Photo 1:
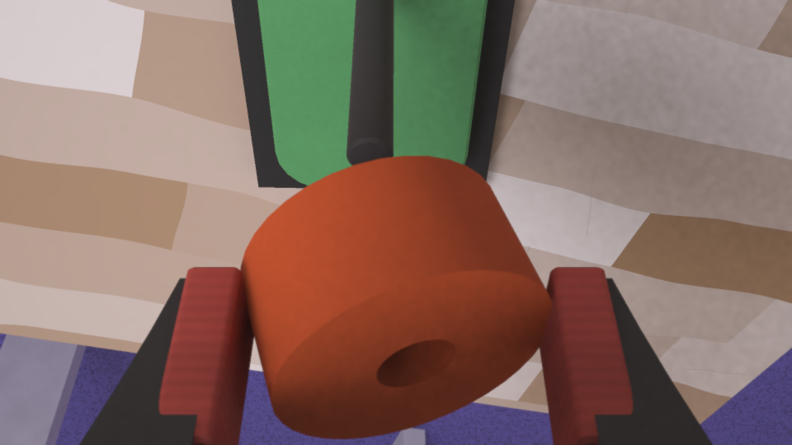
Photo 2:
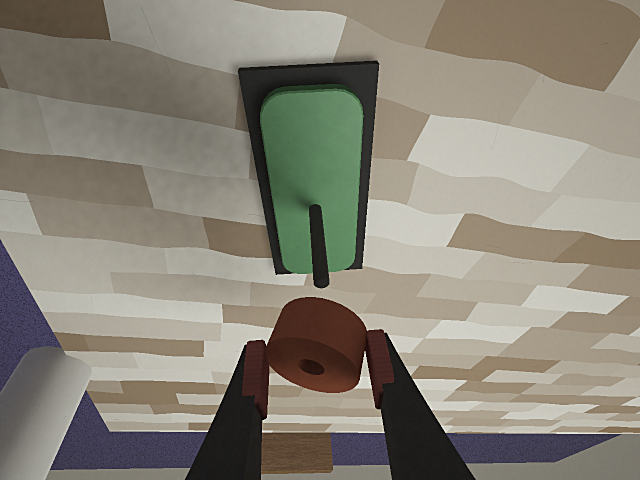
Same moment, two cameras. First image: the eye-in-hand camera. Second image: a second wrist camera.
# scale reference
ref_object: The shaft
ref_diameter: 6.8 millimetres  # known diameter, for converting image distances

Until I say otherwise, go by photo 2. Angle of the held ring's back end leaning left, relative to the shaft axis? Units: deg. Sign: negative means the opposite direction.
18
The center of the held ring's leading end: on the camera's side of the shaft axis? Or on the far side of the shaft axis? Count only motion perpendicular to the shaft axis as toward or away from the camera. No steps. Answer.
far side
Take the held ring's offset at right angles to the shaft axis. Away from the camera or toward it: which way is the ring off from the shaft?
away
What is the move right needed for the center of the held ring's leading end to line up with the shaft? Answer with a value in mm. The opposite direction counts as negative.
0.8
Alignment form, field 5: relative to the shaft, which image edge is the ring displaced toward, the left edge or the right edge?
Left edge
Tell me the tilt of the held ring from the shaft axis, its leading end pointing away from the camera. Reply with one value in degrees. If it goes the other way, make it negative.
3
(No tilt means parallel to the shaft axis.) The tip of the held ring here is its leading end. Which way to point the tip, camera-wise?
Toward the camera.
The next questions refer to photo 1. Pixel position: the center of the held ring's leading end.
[372, 250]
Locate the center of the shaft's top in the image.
[369, 157]
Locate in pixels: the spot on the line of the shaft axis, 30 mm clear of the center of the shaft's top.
[364, 331]
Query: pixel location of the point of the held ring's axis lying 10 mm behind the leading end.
[397, 315]
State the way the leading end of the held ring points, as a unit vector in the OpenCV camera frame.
[-0.31, -0.74, 0.60]
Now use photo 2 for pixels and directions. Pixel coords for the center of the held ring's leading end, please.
[323, 326]
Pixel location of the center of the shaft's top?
[321, 283]
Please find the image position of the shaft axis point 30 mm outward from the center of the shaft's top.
[327, 350]
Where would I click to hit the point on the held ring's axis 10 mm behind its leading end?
[316, 349]
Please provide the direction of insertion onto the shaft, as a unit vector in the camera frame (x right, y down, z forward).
[-0.06, -0.68, 0.73]
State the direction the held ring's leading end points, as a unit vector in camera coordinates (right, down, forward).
[0.25, -0.63, 0.73]
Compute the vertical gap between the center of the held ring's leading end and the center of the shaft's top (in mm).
19.1
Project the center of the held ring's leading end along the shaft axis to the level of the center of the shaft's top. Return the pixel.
[319, 286]
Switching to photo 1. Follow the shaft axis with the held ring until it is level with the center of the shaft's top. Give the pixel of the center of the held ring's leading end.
[375, 148]
